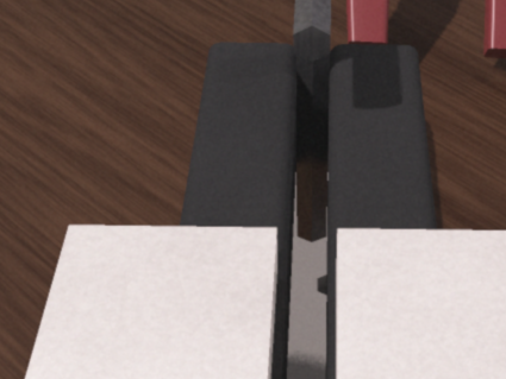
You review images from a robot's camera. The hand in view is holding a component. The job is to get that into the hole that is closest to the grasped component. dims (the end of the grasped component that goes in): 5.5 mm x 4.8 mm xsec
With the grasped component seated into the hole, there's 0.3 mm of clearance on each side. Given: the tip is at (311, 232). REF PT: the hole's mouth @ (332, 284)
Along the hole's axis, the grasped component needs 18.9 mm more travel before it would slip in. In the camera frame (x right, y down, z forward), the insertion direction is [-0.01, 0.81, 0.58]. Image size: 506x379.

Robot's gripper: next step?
Tilt the component's upper end 3 deg closer to the camera, pivoting on its tip. Move the component 0.0034 m right and 0.0063 m farther from the camera. Then guide it straight in.
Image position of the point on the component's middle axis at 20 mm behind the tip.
(312, 133)
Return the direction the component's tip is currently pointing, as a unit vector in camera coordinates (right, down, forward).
[-0.02, 0.84, 0.55]
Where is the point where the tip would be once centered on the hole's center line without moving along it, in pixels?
(332, 205)
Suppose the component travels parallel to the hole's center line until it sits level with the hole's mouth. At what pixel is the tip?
(312, 312)
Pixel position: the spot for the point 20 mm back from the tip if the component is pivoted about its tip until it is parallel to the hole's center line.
(310, 137)
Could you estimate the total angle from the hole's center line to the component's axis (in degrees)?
3
